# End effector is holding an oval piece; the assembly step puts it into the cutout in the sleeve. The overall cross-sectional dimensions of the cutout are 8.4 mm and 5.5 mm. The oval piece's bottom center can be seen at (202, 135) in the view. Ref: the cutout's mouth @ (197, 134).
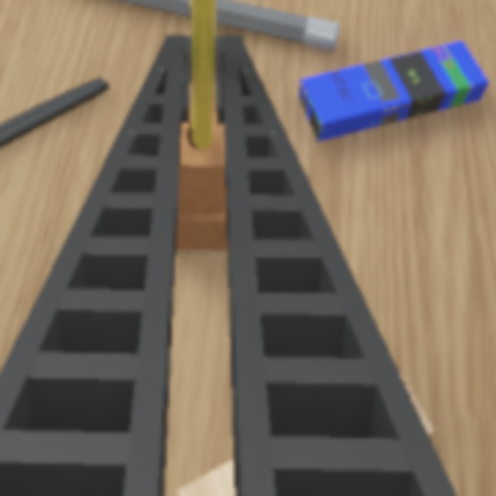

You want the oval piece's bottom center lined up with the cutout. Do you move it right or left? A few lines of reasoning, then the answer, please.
Bottom at (202, 135), cutout at (197, 134)
Gap along the axis ≈ 2.3 mm
Pushed straight in, it lands at (202, 139)
Its miss has a component of 5.1 px right
Scale that way ≈ 3.89 px/mm
Offset = 5.1 / 3.89 = 1.3 mm
=> left
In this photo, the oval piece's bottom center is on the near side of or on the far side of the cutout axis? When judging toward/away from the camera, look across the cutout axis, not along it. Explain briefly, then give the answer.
Bottom at (202, 135), cutout at (197, 134)
Gap along the axis ≈ 2.3 mm
Pushed straight in, it lands at (202, 139)
Its miss has a component of 5.7 px to the near side
Scale that way ≈ 3.5 px/mm
Offset = 5.7 / 3.5 = 1.6 mm
=> near side
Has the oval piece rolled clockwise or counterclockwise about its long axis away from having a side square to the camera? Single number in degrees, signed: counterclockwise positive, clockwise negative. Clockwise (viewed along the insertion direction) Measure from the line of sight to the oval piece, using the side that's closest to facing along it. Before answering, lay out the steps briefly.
Across its bottom, its midline runs from (192, 135) to (212, 135)
Square to the camera, that would run from (192, 135) to (212, 135)
So it's rolled about 0°
=> 0
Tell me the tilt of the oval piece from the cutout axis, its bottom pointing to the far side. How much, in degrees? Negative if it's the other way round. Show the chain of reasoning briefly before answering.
Bottom at (202, 135)
50 mm back along its center line: (203, 18)
If it were straight, that would be at (203, 12)
The difference has a component of 6.5 px to the near side
At about 3.81 px/mm, that's 6.5 / 3.81 = 1.7 mm
Its upper end leans asin(1.7 / 50) = 2° that way, so its bottom points to the far side
=> 2
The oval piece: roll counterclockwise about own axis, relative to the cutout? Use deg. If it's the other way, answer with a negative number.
0
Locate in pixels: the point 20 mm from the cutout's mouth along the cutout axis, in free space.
(197, 91)
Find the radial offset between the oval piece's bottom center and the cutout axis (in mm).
2.1 mm
